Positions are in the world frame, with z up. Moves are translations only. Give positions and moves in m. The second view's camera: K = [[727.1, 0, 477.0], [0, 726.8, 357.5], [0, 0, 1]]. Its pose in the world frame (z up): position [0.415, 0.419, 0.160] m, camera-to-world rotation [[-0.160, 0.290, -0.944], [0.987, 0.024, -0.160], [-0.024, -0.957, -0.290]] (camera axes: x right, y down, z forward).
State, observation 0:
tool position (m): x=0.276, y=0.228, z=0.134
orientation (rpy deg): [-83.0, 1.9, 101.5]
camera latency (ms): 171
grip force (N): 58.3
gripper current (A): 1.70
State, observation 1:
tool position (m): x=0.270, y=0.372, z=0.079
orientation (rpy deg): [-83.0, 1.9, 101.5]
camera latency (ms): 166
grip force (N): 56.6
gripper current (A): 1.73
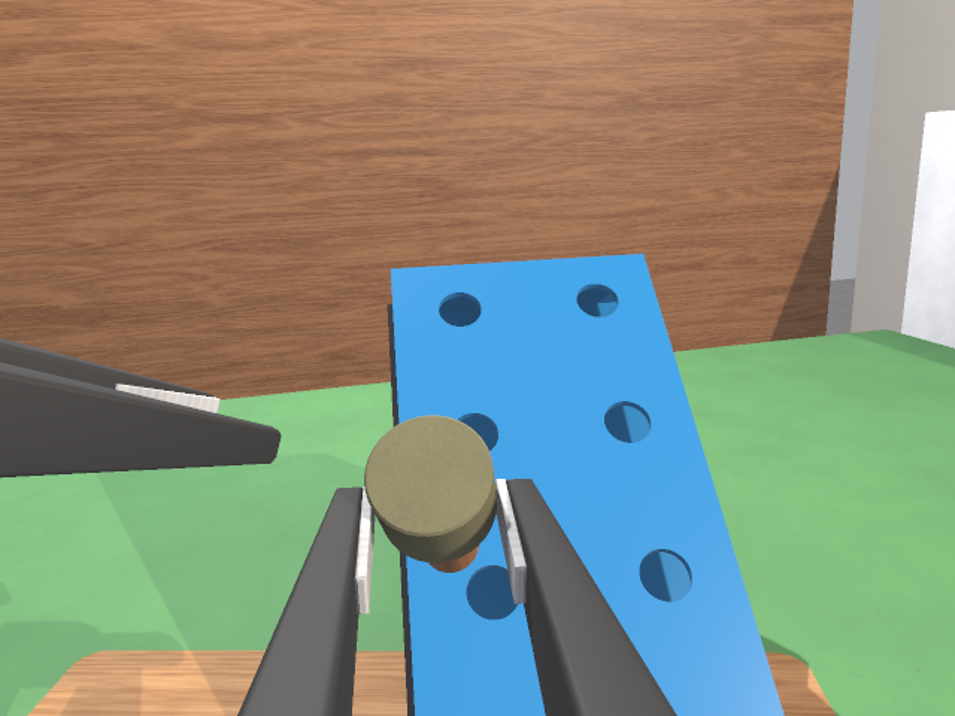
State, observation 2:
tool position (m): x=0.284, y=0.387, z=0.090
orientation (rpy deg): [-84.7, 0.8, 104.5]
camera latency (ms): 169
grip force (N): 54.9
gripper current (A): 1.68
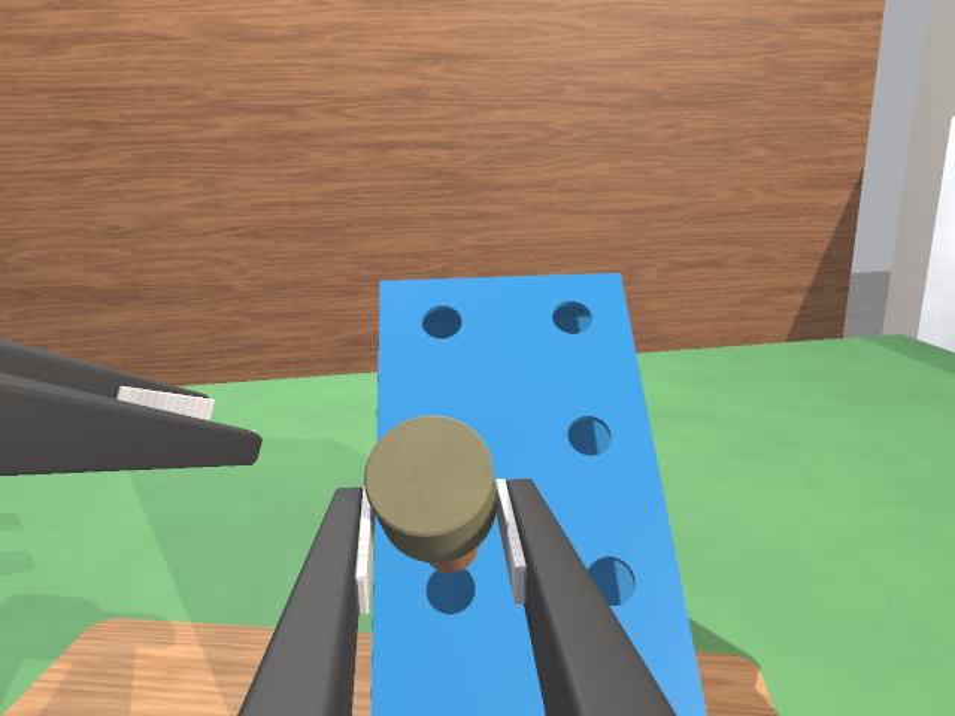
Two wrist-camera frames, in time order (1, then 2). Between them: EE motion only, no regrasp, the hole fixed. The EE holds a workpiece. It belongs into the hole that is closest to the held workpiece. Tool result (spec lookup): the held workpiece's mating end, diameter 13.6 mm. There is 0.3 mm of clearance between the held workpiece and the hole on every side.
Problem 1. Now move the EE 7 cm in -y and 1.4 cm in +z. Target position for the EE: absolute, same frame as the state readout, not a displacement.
x=0.284, y=0.317, z=0.104
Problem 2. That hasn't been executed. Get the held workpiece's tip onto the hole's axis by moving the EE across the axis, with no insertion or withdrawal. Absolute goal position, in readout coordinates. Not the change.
x=0.284, y=0.386, z=0.090
